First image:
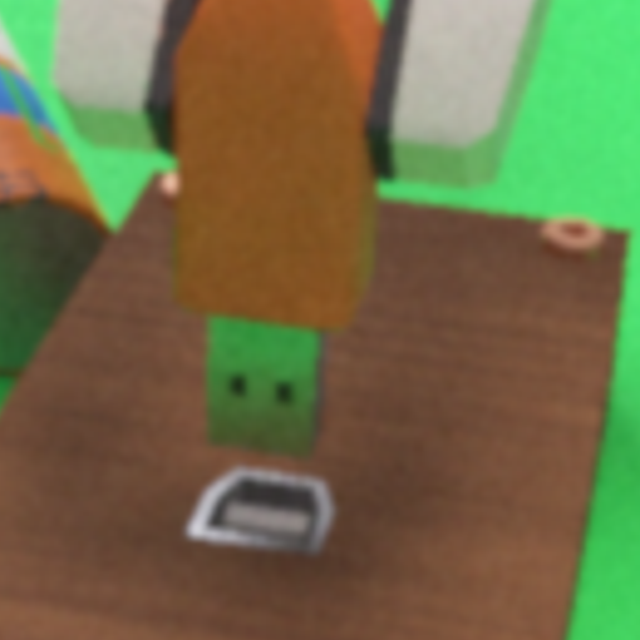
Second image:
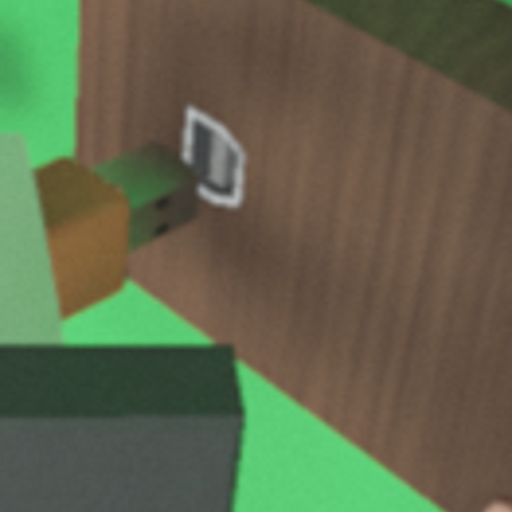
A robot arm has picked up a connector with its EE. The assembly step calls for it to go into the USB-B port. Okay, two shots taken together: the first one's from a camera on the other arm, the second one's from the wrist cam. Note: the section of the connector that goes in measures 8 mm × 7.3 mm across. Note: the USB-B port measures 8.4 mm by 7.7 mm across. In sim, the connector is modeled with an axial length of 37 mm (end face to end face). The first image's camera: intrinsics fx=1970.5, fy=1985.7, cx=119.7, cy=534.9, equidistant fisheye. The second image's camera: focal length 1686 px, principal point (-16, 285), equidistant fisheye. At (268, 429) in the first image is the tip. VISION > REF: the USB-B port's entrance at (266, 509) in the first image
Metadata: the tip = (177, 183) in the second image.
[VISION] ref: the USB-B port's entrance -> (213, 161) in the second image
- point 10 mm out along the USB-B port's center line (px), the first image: (268, 399)
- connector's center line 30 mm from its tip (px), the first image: (283, 57)
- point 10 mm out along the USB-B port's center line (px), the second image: (147, 190)
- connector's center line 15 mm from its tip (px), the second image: (74, 232)
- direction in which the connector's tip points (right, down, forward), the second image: [0.79, -0.38, 0.49]
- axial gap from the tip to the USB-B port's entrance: 0.7 cm
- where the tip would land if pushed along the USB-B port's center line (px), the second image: (220, 164)
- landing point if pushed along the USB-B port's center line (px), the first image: (267, 500)
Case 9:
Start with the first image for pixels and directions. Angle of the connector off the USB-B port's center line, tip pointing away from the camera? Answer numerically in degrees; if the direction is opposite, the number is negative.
-1
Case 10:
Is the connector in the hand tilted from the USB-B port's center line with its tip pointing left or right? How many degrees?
left, 1°
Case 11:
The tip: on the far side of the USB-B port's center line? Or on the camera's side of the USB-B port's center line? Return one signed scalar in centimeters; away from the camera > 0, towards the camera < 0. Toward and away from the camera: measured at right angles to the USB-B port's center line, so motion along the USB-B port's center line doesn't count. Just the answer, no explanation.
0.1
